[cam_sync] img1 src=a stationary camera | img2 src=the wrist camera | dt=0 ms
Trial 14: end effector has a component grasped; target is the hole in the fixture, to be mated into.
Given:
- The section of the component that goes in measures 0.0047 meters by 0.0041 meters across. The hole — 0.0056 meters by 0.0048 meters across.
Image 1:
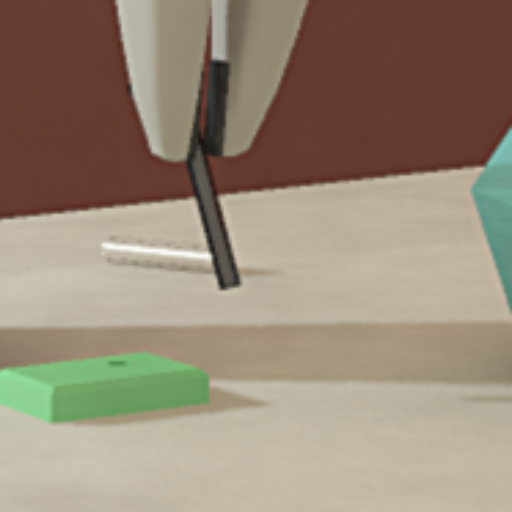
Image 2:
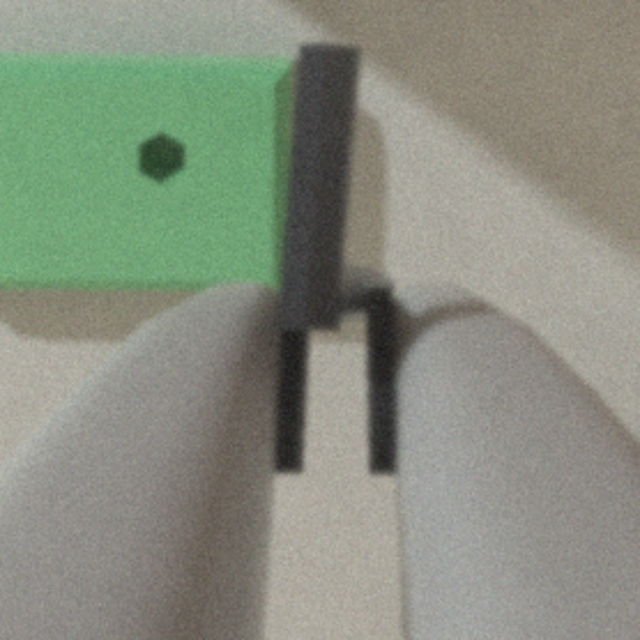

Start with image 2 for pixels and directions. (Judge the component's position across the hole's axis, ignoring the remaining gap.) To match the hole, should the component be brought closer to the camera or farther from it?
Closer
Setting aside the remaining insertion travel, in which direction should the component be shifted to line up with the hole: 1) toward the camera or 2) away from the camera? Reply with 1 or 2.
1
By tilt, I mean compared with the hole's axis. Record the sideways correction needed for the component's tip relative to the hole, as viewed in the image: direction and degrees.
Left, 9°
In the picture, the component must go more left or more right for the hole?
More left
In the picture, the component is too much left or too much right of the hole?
Too much right
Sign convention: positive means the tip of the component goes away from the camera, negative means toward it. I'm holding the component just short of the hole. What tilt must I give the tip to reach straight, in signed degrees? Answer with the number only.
-16
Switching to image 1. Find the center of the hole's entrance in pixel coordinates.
[118, 363]
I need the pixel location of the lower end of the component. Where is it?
[230, 288]
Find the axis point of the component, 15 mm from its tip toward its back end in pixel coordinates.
[212, 219]
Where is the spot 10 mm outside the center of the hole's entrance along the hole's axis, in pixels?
[118, 317]
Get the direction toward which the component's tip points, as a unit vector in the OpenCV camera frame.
[0.25, 0.97, -0.04]
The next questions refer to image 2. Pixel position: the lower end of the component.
[373, 293]
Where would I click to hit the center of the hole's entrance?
[161, 158]
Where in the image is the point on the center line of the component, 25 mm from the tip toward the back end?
[346, 293]
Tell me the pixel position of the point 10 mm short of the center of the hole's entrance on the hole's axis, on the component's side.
[150, 182]
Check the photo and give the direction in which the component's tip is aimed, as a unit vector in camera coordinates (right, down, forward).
[0.06, 0.13, 0.99]
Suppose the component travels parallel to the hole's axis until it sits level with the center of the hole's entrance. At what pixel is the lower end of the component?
[371, 247]
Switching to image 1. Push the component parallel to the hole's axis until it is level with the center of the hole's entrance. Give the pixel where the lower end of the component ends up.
[230, 360]
